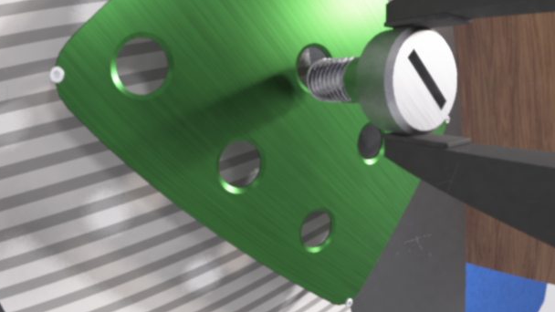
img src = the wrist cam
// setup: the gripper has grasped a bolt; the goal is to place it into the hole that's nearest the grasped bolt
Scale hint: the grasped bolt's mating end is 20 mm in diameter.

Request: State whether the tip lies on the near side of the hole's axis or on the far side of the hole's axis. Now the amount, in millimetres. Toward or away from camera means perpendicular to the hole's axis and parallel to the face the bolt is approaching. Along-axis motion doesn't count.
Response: 3.4 mm to the near side
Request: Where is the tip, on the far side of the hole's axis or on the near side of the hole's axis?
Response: near side
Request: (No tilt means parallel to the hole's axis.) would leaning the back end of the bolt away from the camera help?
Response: yes
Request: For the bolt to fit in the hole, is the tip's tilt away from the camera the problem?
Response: Yes
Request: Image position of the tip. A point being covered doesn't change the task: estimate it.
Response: x=323, y=79
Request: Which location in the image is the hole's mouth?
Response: x=315, y=68
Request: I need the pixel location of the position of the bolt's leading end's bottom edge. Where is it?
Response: x=323, y=99
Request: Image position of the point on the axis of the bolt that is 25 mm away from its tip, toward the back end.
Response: x=357, y=80
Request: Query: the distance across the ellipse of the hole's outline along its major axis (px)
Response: 43
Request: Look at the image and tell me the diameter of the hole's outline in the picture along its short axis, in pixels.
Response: 33
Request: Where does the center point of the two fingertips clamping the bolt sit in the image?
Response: x=395, y=80
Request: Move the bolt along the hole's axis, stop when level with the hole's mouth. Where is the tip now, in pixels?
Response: x=310, y=79
